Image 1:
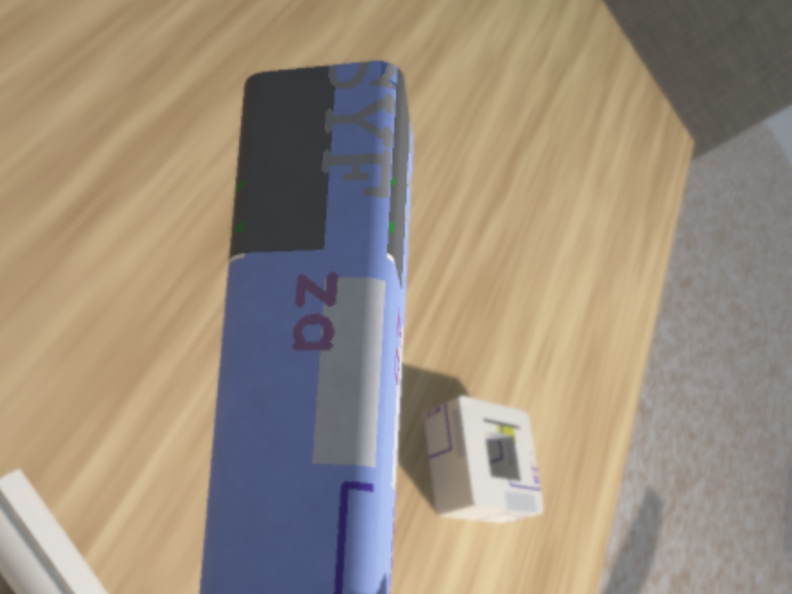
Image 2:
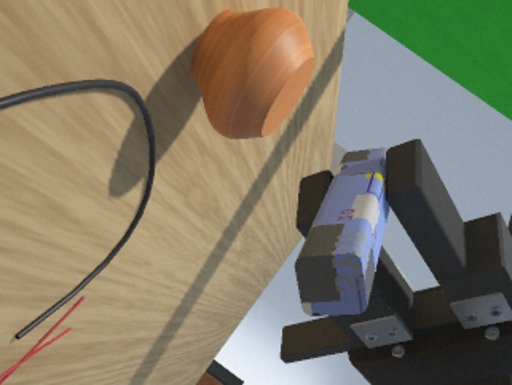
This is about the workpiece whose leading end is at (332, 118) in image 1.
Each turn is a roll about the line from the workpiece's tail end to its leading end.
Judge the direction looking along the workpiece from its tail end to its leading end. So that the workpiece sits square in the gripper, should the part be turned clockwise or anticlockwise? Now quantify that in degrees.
clockwise, 14 degrees

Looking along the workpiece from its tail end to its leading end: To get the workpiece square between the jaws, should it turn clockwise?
yes

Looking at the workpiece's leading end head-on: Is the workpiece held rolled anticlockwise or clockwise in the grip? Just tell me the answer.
clockwise
